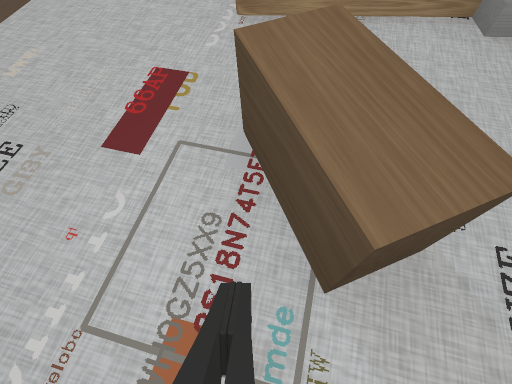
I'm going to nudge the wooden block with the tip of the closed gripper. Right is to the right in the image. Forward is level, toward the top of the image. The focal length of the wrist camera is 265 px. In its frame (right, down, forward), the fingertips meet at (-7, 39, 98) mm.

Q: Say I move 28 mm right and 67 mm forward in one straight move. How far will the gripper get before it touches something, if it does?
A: About 41 mm

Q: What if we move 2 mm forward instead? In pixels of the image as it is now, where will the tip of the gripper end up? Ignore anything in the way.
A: (236, 293)

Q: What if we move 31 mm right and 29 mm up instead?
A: (339, 280)

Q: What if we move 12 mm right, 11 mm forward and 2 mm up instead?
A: (268, 265)

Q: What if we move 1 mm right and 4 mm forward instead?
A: (239, 285)

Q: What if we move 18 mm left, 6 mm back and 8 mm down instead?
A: (190, 319)
